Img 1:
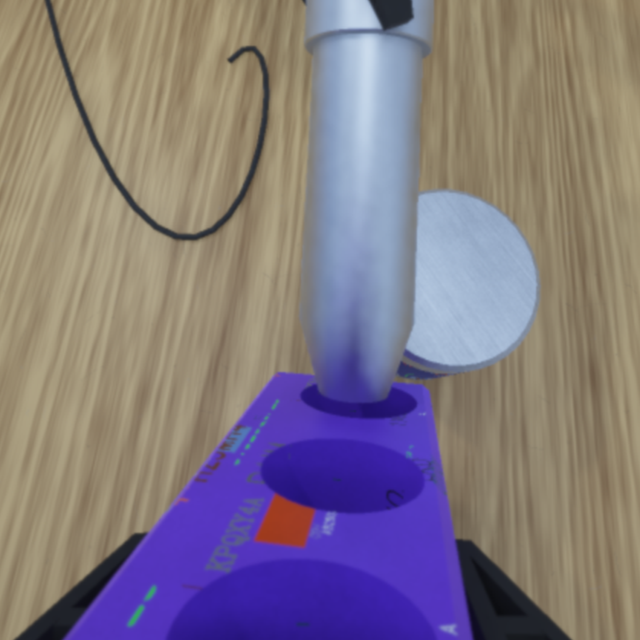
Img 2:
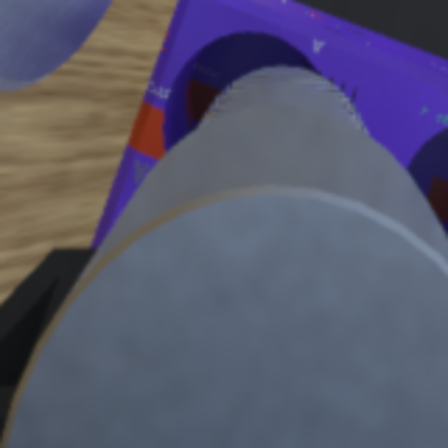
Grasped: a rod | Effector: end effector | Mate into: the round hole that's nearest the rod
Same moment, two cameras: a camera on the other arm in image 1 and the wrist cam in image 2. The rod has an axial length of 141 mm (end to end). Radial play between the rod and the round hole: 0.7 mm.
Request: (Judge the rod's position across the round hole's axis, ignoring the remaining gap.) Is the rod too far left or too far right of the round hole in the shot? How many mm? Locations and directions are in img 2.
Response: Right, 6.8 mm
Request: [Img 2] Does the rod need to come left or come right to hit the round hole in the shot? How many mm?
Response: Left, 6.8 mm
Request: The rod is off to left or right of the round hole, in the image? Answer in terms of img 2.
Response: Right
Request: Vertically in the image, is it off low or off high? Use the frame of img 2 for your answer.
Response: Low
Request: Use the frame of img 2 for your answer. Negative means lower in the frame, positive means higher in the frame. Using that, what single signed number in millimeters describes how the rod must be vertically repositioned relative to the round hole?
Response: +3.5 mm
